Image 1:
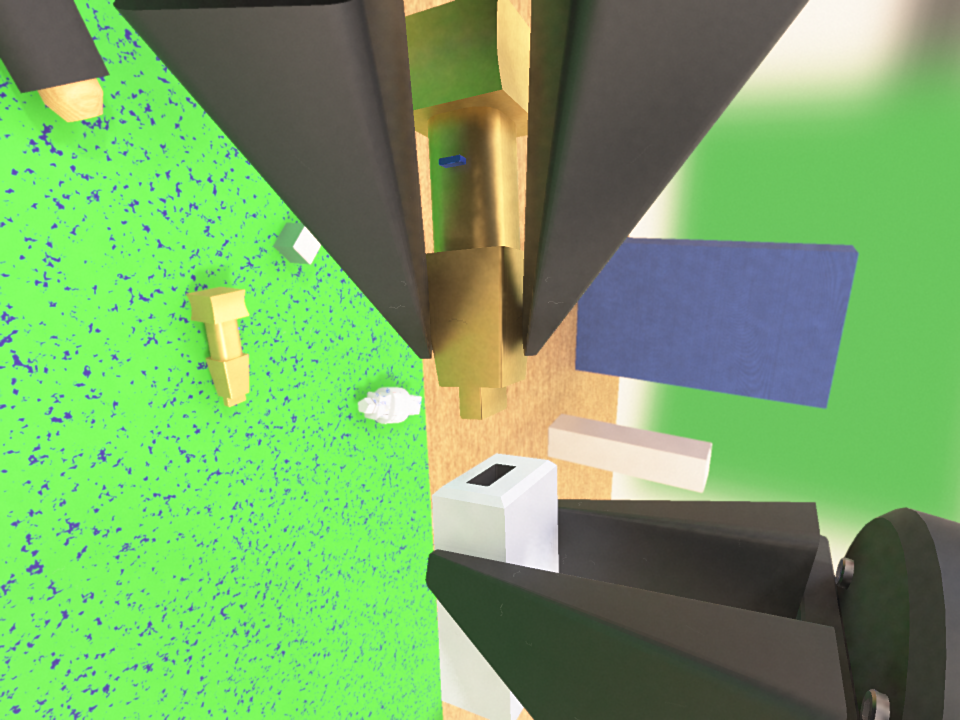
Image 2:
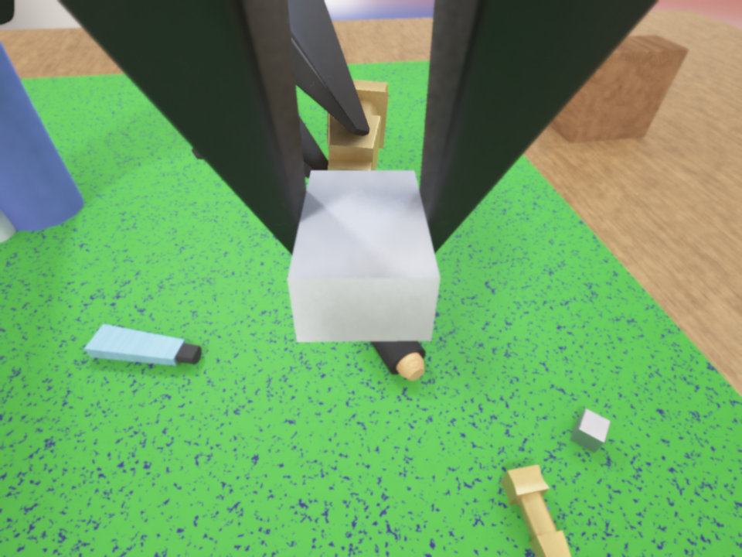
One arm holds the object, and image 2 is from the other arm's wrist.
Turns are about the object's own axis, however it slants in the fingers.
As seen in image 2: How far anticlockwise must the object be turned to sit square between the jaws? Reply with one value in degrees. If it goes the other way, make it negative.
-25

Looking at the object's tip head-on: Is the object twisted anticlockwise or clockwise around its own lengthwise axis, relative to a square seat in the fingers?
Anticlockwise

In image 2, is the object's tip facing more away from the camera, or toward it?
Toward

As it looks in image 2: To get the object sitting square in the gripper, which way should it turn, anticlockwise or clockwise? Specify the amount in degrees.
Clockwise, 25°
